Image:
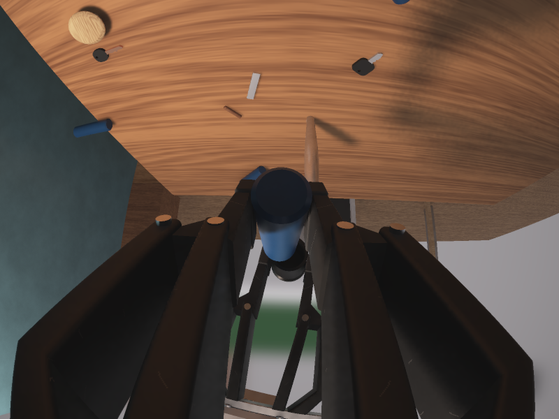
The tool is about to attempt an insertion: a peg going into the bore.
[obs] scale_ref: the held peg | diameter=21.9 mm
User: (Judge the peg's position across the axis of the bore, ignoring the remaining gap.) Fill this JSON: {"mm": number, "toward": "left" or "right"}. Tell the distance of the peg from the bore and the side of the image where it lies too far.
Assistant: {"mm": 6.8, "toward": "left"}

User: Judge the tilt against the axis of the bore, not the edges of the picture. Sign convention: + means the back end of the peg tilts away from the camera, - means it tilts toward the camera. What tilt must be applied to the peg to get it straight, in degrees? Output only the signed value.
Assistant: +6

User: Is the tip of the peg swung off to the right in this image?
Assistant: No.

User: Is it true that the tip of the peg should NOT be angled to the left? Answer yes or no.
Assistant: yes

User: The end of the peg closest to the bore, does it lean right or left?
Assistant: It leans left.
